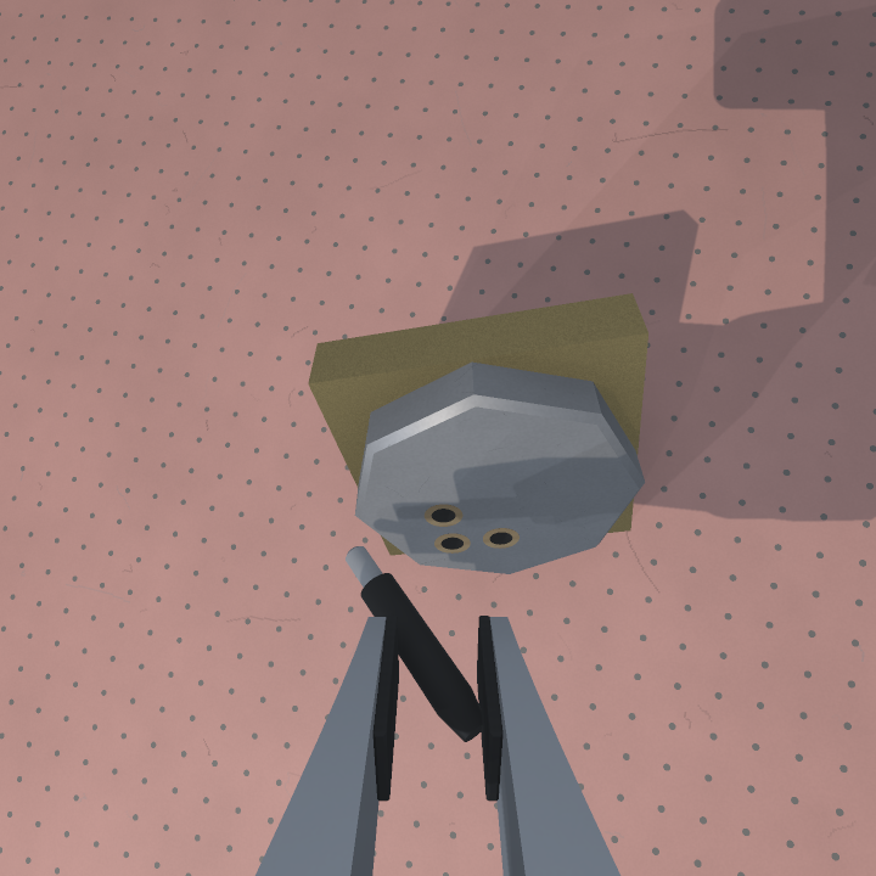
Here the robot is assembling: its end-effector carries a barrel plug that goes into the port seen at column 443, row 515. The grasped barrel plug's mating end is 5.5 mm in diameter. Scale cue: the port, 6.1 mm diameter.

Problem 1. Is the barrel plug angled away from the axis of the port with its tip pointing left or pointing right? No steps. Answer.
left

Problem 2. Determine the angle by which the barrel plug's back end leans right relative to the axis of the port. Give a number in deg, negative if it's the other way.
34

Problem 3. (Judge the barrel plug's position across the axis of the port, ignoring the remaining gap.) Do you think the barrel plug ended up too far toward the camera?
No

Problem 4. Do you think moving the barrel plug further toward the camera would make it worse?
No

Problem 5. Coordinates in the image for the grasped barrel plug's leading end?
[353, 552]

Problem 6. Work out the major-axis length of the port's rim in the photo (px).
24 px

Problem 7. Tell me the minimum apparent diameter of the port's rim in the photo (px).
14 px

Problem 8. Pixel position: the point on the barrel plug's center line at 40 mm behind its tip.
[449, 693]

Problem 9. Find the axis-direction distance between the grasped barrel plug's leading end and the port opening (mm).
10.4 mm

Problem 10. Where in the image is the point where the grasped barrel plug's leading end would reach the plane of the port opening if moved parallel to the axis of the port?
[357, 516]
